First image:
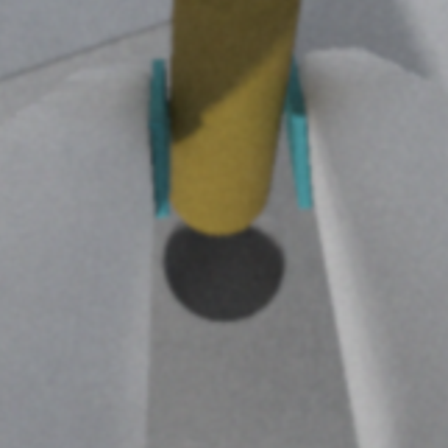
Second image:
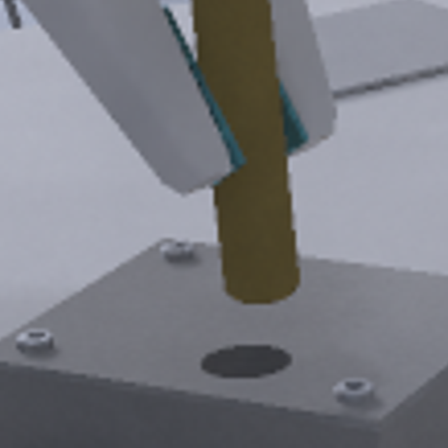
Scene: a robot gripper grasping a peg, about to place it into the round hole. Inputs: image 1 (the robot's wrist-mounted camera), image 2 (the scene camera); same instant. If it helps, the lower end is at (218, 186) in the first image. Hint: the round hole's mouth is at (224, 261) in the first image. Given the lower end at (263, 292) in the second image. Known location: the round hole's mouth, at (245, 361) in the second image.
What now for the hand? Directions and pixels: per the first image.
Swing the peg's top 3.4° left, pivoting on its lower end. Shift the peg 3.3 mm to the near side. Then slide it straight in.
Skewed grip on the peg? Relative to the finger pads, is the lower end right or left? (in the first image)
left
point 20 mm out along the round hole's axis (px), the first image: (216, 180)
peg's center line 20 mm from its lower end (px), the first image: (227, 93)
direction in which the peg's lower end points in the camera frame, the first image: [0.02, 0.47, 0.88]
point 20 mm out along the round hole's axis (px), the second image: (233, 178)
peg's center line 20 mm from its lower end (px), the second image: (242, 108)
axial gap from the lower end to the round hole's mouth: 8.4 mm
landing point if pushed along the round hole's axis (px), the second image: (268, 368)
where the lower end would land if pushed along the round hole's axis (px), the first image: (221, 219)
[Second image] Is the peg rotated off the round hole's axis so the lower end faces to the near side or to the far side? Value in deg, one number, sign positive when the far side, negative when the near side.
2.3
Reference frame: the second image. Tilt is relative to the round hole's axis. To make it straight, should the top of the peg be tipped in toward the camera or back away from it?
It should be tipped 2.3 degrees back away from the camera.
